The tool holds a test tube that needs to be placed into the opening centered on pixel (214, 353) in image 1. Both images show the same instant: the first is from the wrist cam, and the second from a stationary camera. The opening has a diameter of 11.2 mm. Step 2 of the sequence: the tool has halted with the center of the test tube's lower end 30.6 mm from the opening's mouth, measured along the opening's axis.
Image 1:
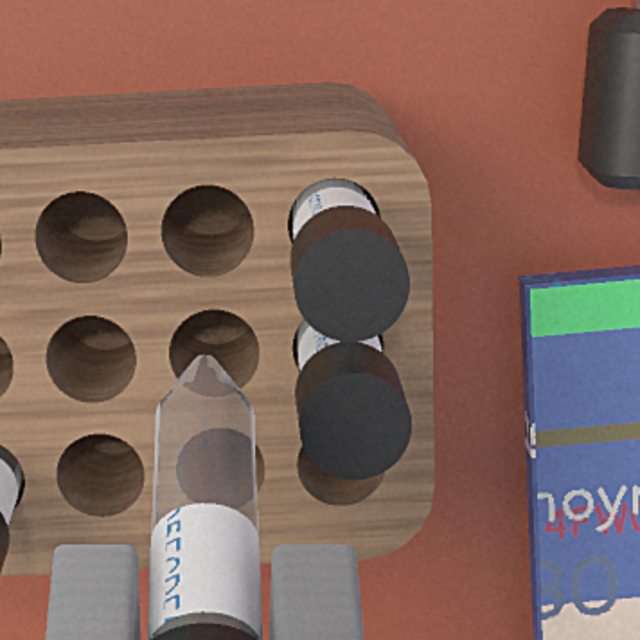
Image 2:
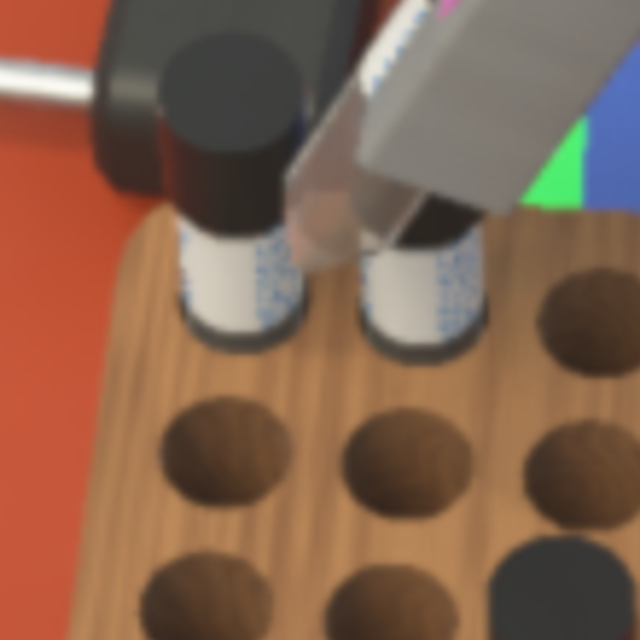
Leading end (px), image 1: (204, 364)
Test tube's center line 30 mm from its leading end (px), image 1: (204, 565)
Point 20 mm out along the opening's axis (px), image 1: (212, 402)
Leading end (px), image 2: (305, 259)
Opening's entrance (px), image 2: (407, 464)
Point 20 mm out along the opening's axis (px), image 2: (403, 333)
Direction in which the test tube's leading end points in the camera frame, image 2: [-0.37, 0.50, 0.78]
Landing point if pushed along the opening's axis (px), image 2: (315, 461)
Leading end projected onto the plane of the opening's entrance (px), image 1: (208, 293)

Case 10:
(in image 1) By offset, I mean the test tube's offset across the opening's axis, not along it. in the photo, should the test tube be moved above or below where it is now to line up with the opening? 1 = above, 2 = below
2

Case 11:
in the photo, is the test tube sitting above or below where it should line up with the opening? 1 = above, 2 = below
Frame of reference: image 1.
1

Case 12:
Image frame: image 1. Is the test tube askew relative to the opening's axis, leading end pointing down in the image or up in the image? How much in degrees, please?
Up, 21°

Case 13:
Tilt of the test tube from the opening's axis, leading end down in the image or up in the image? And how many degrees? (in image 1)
Up, 21°

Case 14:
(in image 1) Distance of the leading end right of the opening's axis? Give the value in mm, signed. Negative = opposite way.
-0.7

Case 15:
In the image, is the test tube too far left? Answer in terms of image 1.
Yes

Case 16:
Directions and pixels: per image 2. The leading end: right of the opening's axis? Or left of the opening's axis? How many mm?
Left, 7.6 mm

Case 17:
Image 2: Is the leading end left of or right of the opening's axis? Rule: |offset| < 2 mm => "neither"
Left

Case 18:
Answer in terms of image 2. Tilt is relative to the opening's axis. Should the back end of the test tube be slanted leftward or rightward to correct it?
It should be slanted leftward.
